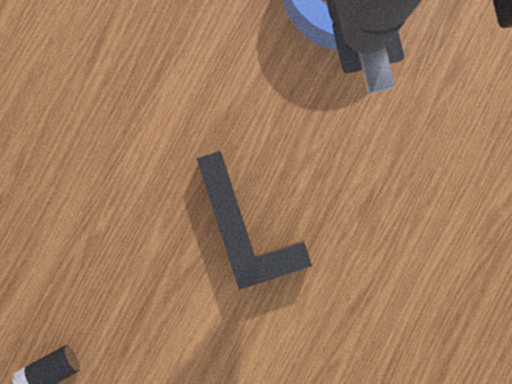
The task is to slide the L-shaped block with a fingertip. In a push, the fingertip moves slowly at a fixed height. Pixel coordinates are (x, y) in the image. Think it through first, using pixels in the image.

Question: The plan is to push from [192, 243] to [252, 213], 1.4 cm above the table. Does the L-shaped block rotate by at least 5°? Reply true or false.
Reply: Center of mass: [244, 231]
Looking along the push, its line passes 1.1 cm left of the center of mass.
Pushing on the left turns it clockwise.
Answer: true
